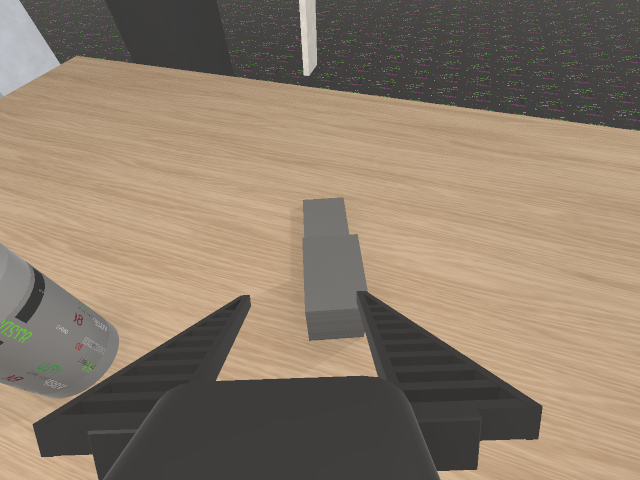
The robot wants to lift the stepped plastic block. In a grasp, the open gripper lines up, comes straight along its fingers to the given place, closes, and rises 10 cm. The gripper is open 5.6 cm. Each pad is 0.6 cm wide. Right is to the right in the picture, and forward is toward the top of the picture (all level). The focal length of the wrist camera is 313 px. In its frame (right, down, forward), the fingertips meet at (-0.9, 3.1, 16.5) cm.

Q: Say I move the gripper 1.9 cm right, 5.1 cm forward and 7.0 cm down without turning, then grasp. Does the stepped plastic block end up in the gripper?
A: Yes.

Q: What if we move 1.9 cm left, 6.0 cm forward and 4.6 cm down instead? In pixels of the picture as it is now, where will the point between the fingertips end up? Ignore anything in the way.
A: (285, 256)

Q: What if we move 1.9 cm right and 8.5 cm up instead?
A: (348, 171)

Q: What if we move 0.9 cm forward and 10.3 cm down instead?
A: (312, 348)

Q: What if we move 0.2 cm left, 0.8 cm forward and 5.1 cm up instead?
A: (290, 224)
